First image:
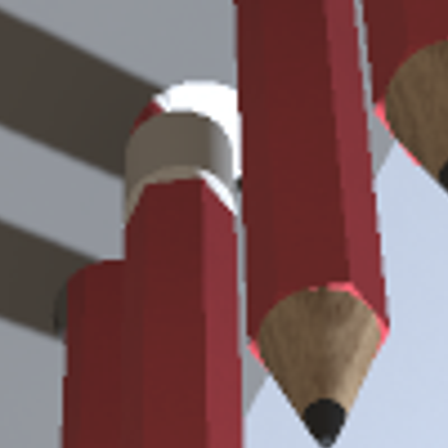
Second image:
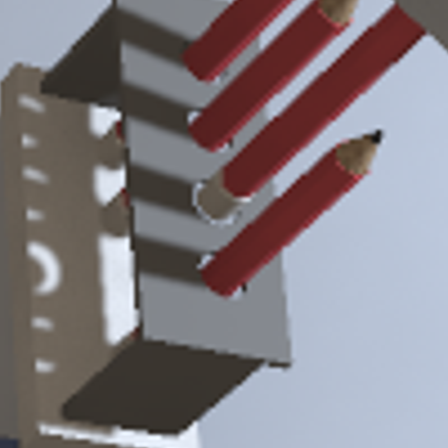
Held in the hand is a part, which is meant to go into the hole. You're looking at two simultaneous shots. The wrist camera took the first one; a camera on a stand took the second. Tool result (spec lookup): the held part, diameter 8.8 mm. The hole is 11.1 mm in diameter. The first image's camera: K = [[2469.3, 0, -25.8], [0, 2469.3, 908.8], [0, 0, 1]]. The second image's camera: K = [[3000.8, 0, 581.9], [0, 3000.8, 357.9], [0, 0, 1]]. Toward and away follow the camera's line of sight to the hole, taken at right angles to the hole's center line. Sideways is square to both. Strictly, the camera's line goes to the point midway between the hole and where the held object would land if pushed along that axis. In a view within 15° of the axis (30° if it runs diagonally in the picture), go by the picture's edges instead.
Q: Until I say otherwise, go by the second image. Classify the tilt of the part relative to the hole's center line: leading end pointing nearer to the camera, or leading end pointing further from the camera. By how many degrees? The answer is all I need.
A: 0°
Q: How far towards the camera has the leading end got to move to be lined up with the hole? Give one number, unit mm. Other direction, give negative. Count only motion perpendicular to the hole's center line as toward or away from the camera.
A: -2
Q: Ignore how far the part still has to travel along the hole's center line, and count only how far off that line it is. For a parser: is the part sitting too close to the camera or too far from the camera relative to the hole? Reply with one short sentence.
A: It is too close to the camera.
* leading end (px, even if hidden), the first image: [178, 153]
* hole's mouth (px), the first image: [198, 145]
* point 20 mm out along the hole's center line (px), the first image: [200, 283]
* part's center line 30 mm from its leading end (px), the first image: [180, 369]
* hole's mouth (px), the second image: [217, 201]
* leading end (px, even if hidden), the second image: [212, 204]
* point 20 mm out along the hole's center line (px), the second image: [265, 156]
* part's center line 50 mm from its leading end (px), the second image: [337, 87]
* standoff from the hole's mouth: 0 mm
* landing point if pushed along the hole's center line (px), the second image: [212, 205]
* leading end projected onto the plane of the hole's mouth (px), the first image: [178, 152]
